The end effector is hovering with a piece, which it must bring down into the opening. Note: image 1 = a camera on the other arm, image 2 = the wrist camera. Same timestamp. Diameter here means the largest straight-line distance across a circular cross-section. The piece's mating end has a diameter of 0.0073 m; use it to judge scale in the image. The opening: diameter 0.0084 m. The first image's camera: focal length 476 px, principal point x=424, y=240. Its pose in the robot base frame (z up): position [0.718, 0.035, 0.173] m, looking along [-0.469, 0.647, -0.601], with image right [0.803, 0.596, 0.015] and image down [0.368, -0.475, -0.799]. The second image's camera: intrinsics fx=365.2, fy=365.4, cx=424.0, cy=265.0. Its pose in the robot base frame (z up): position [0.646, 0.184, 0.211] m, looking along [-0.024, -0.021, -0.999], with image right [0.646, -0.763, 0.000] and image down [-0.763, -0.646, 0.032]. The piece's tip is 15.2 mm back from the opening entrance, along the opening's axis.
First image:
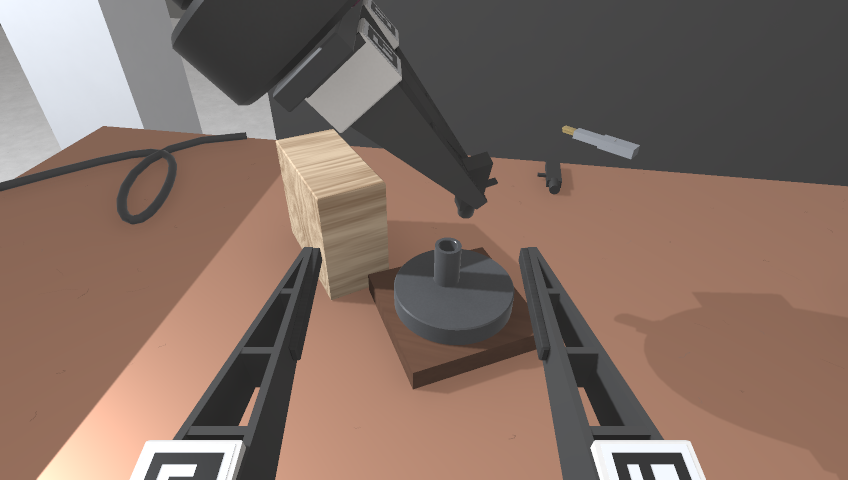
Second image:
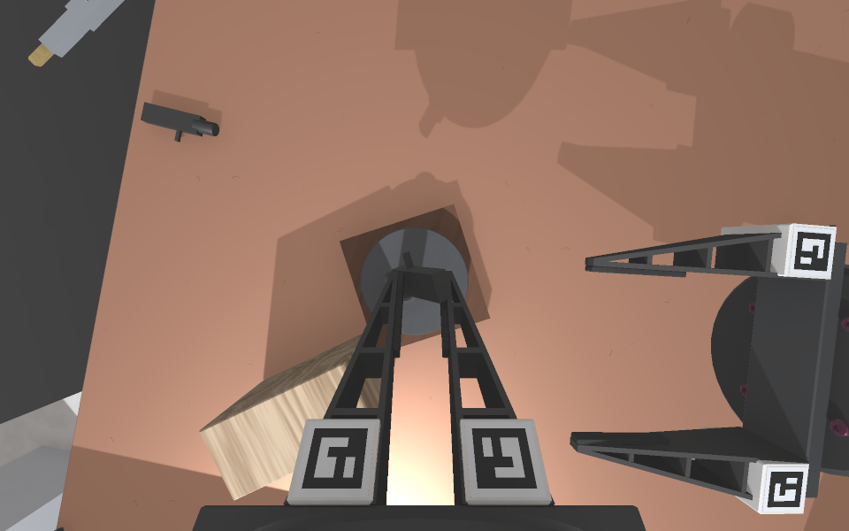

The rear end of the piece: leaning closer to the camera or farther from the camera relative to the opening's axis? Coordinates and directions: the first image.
Closer
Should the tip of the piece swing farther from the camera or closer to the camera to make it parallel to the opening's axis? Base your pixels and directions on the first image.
Closer
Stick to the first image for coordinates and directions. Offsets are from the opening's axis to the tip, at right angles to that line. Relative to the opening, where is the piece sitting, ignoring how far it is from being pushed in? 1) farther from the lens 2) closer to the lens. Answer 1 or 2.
1
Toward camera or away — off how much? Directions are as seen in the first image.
6 mm away from the camera.
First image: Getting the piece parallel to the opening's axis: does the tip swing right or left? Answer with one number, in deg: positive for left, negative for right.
-4
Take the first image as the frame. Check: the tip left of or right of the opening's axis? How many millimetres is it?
Right, 7 mm
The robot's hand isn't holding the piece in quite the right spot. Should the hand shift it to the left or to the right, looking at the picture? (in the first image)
It should shift it to the left.
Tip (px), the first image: x=465, y=211
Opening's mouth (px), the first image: x=448, y=245
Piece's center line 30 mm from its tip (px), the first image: x=474, y=175
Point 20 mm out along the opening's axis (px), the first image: x=450, y=208
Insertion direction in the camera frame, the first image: [-0.01, 0.80, 0.60]
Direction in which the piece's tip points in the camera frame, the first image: [-0.03, 0.41, 0.91]
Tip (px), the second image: x=392, y=277
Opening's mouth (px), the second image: x=404, y=291
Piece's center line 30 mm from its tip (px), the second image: x=427, y=283
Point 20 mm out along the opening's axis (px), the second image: x=402, y=296
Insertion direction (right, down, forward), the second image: [0.00, -0.03, 1.00]
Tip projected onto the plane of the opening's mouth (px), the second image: x=395, y=275
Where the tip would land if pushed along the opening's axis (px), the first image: x=463, y=239
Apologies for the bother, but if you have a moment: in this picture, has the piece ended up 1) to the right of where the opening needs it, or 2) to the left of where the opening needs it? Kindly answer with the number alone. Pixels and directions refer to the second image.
2
